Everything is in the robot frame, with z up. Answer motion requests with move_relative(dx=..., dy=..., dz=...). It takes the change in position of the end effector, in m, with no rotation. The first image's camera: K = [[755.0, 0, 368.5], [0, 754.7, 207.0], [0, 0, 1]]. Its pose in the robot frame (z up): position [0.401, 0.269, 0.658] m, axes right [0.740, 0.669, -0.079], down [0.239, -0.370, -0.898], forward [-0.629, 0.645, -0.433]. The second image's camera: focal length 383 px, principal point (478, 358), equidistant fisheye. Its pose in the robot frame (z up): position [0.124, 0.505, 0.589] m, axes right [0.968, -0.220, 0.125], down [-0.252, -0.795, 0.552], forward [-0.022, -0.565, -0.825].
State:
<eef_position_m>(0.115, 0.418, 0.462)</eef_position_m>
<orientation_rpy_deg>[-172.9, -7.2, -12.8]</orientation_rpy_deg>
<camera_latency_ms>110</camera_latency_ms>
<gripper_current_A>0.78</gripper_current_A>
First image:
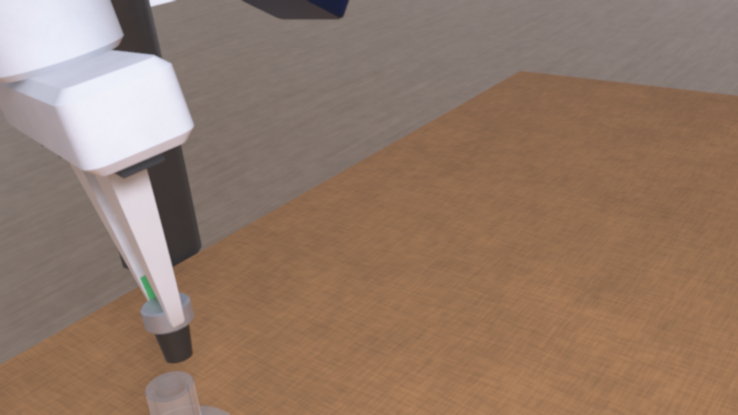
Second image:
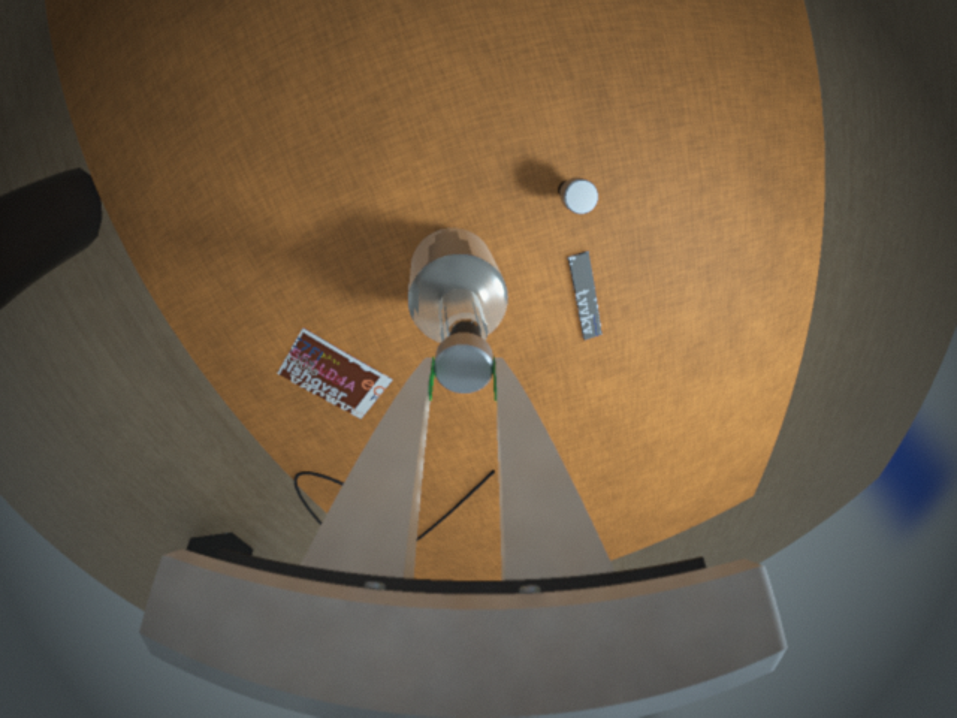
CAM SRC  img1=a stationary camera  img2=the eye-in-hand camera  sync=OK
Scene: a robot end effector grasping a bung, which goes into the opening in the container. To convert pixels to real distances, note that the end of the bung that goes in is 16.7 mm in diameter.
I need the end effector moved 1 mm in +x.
move_relative(dx=0.001, dy=0.000, dz=0.000)
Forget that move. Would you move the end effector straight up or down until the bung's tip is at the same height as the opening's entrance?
move_relative(dx=0.000, dy=0.000, dz=-0.014)
